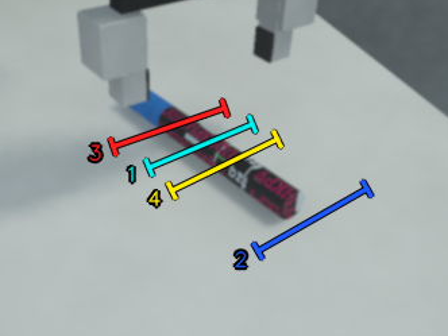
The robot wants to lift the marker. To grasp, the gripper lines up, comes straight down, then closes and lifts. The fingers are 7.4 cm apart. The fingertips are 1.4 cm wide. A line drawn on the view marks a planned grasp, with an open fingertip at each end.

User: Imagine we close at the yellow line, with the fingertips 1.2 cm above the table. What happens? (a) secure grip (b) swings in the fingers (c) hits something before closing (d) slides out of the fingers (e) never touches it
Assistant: d
